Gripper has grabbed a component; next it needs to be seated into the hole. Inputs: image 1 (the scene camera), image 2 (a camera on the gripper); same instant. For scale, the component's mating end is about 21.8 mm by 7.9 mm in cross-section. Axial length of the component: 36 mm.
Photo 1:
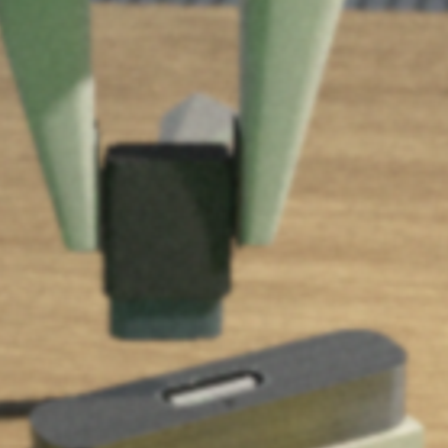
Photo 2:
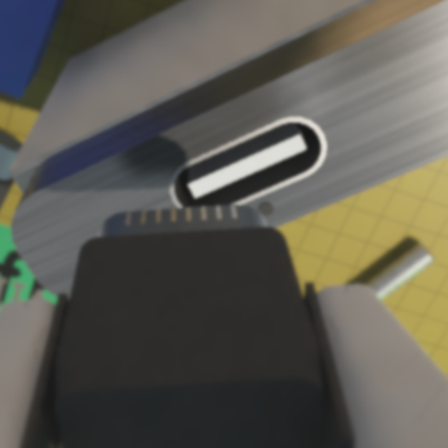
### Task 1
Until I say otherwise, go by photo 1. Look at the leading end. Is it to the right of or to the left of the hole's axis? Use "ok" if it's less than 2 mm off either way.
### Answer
Left

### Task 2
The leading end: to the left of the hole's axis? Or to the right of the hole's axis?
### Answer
Left

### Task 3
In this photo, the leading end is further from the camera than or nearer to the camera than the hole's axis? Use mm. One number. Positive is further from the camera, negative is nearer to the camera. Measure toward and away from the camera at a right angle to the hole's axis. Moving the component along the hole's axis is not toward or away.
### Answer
-3.3

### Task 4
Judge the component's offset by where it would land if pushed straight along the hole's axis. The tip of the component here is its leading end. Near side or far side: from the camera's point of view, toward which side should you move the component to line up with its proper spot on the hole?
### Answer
Far side

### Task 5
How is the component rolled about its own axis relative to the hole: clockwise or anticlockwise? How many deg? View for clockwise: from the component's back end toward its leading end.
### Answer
Clockwise, 23.2°

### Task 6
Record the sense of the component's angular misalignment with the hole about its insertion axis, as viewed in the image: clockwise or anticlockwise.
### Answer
clockwise

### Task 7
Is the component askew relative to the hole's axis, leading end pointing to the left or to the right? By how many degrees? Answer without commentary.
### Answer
Left, 2.1°
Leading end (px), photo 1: (165, 333)
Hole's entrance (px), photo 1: (212, 387)
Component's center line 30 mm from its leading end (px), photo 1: (167, 181)
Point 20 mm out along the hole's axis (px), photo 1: (211, 292)
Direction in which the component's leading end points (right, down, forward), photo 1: [-0.01, 0.86, 0.50]
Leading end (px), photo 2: (182, 234)
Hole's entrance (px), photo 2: (246, 169)
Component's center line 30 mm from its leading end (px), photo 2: (189, 388)
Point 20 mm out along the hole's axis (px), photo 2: (256, 238)
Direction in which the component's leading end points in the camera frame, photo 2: [0.00, -0.43, 0.90]
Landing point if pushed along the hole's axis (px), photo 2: (184, 189)
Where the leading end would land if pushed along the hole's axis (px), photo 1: (166, 396)

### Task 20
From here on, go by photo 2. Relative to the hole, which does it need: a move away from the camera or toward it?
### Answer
toward

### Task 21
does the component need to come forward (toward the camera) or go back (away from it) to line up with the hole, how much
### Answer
forward, 2.7 mm
